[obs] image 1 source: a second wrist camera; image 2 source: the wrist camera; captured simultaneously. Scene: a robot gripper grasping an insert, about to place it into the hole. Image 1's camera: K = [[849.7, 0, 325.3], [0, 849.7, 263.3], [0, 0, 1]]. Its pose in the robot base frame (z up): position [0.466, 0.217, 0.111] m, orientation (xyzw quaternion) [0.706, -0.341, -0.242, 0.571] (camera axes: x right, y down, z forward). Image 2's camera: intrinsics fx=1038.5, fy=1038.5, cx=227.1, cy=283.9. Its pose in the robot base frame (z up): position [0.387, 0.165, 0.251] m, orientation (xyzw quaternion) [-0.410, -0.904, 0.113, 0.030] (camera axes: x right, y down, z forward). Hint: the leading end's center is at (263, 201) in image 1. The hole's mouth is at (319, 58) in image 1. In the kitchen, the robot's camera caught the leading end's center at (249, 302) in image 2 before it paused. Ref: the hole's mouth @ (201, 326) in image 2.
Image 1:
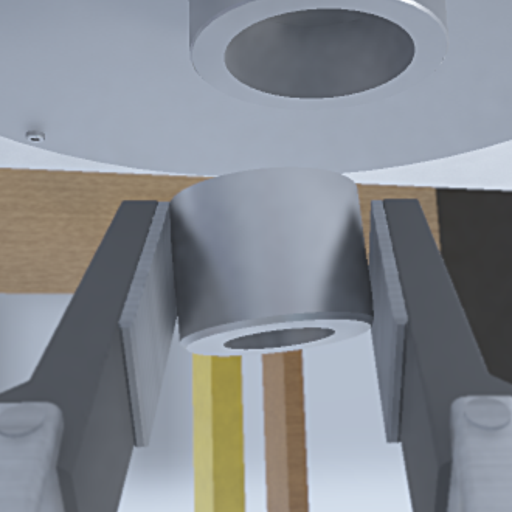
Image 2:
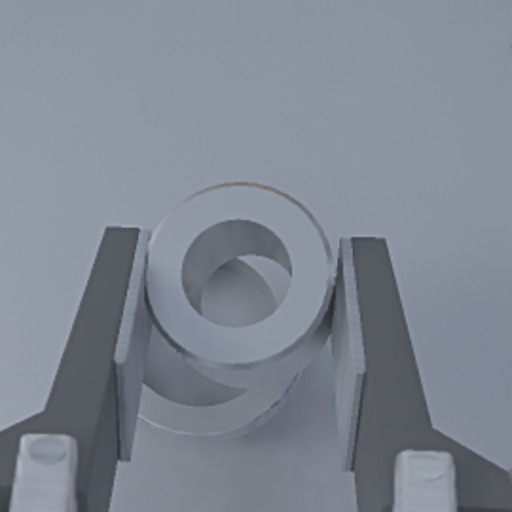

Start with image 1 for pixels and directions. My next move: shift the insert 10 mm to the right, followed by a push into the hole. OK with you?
No. Tilt the insert's back end 4° to the left, pivoting on its leading end. Then make that move, and slide it straight in.
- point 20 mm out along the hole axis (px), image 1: (325, 169)
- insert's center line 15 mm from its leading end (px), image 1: (273, 290)
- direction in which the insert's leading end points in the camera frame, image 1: [-0.13, -0.96, 0.23]
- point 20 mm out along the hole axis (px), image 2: (194, 306)
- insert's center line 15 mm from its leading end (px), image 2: (241, 283)
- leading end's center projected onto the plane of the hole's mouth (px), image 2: (252, 329)
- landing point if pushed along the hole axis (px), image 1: (258, 60)
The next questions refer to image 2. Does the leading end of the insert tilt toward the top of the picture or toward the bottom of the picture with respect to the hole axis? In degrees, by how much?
0°
